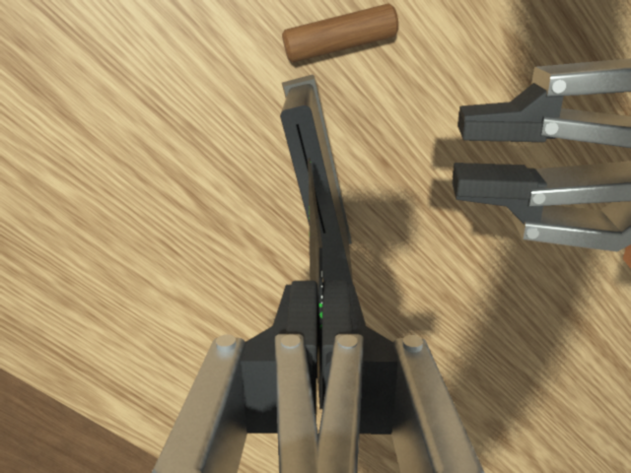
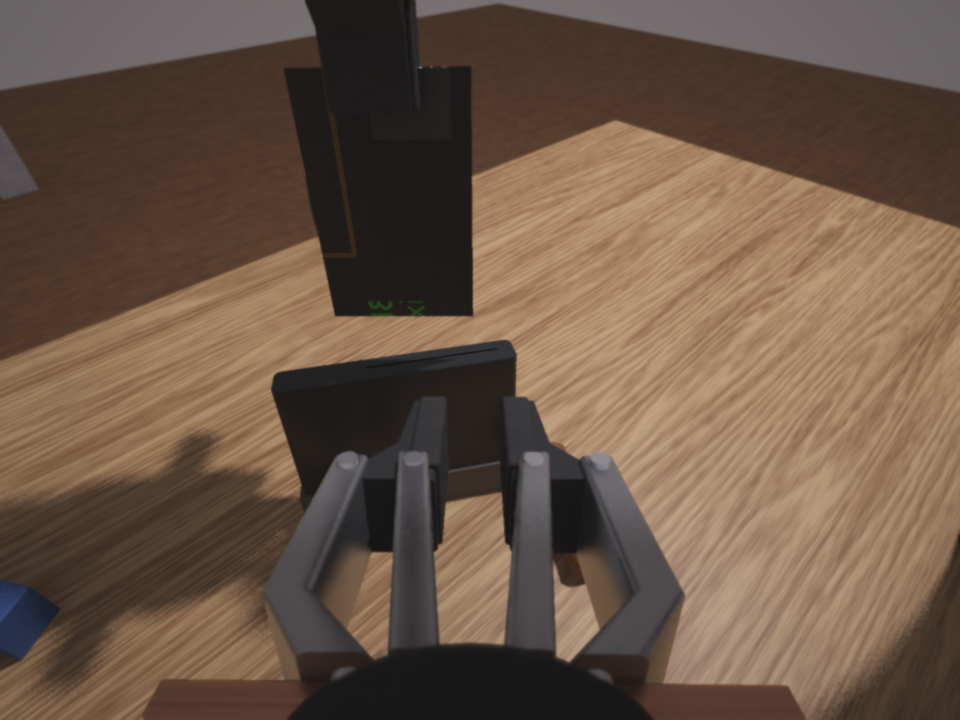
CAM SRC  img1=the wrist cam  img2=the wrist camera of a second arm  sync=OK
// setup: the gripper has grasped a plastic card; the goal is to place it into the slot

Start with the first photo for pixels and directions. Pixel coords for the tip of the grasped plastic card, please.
(309, 218)

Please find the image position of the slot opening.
(311, 181)

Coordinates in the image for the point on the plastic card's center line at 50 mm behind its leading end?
(315, 273)

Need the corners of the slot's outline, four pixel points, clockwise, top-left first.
(296, 126), (299, 126), (325, 231), (322, 231)

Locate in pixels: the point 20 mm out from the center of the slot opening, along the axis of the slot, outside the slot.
(310, 197)

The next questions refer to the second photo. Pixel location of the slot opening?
(432, 358)

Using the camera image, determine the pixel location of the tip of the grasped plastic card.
(404, 316)

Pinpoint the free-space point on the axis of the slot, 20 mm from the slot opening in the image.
(429, 316)

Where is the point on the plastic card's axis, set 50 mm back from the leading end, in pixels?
(390, 190)

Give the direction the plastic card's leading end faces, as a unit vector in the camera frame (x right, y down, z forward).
[0.01, 0.79, 0.61]

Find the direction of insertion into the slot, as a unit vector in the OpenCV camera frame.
[0.03, 0.82, 0.57]

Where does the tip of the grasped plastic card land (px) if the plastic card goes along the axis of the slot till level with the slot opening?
(409, 357)

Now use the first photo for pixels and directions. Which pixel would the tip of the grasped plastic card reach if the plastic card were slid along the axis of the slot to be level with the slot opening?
(310, 201)

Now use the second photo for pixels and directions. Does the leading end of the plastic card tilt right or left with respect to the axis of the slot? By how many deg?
Left, 1°

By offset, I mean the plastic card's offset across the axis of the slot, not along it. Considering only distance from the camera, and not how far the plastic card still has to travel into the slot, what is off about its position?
It is too far from the camera

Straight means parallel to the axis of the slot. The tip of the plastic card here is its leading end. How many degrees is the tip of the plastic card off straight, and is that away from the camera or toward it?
4°, away from the camera

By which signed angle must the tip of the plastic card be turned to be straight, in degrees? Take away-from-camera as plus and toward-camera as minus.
-4°

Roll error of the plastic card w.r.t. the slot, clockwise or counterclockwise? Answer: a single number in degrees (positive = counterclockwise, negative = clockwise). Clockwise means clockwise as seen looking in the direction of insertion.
-13

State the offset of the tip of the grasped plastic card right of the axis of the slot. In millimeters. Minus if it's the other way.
-9.7

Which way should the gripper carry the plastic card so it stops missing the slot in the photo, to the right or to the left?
It should carry it to the right.
